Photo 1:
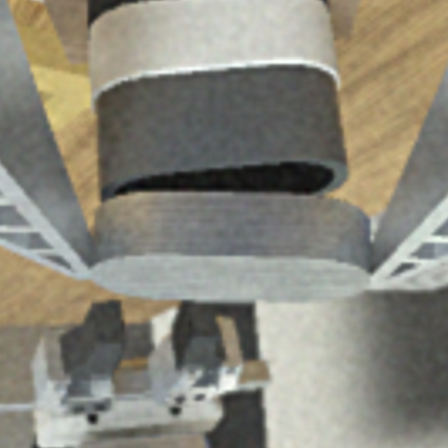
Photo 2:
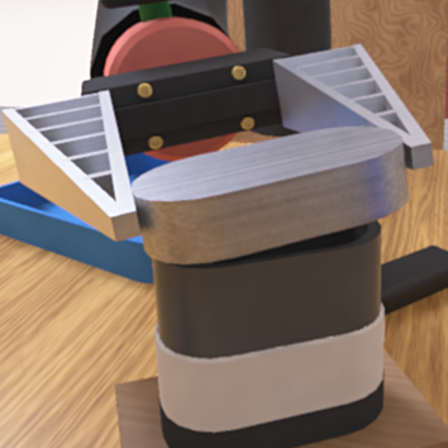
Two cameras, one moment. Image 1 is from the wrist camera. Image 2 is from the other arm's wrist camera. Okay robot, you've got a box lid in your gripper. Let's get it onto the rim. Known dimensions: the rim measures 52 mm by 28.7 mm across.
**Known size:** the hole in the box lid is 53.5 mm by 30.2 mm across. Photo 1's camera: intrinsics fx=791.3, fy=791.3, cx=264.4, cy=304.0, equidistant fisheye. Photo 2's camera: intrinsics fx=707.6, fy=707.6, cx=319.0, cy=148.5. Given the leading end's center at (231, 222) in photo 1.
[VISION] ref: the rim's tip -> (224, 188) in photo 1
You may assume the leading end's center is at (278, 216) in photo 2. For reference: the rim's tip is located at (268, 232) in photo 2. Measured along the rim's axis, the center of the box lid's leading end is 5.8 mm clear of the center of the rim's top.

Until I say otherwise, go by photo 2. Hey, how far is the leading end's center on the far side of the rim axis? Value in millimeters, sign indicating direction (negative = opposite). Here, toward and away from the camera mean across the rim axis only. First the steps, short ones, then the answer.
Photo 2: leading end at (278, 216), rim at (268, 232)
Photo 1: leading end at (231, 222), rim at (224, 188)
Let g be the gap along the axis, d the offset away from photo 2's camera, and s the offset to the right in photo 2
s ≈ 2.3 mm
In photo 2 it looks 3.5 mm out along the axis: 0.93 g + 0.38 d = 3.5
In photo 1 it looks 7.2 mm out along the axis: 0.95 g - 0.31 d + 0.09 s = 7.2
Solving: g = 5.8 mm, d = -4.9 mm
So: -4.9

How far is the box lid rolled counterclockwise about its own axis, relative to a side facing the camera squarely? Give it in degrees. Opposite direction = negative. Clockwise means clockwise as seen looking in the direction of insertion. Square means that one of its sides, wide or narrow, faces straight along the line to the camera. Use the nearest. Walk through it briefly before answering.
Across its leading end, its midline runs from (144, 249) to (400, 186)
Square to the camera, that would run from (145, 239) to (408, 193)
So it's rolled about 12° counterclockwise
So: 12

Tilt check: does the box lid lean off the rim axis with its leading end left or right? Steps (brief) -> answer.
Leading end at (278, 216)
10 mm back along its center line: (271, 172)
If it were straight, that would be at (277, 172)
The difference has a component of 6.1 px left
At about 4.69 px/mm, that's 6.1 / 4.69 = 1.3 mm
Its tail end leans asin(1.3 / 10) = 7° that way, so its leading end points right
So: right

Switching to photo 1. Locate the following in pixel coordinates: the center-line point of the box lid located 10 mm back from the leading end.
(230, 267)

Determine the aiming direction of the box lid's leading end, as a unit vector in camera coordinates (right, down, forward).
[0.01, -0.97, 0.24]

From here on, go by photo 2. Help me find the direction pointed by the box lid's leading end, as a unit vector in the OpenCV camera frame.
[0.15, 0.96, 0.25]

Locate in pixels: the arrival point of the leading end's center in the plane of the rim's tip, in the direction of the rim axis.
(279, 240)

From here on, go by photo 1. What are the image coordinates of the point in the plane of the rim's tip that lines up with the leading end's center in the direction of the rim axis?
(229, 196)
